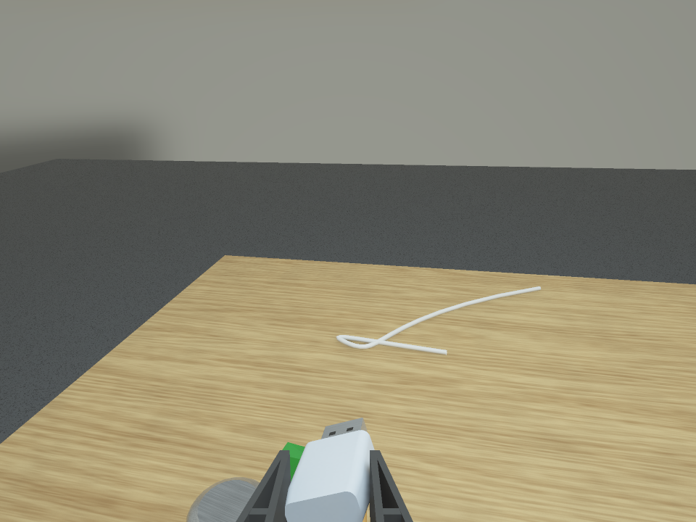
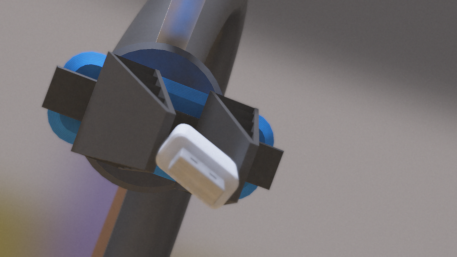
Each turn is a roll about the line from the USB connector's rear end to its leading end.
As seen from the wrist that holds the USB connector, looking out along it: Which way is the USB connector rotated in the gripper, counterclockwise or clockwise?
Counterclockwise
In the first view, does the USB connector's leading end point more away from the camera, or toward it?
Away
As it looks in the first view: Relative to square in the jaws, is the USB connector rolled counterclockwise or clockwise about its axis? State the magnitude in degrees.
18° counterclockwise
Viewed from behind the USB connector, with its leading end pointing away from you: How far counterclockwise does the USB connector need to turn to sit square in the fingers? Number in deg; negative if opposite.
-18
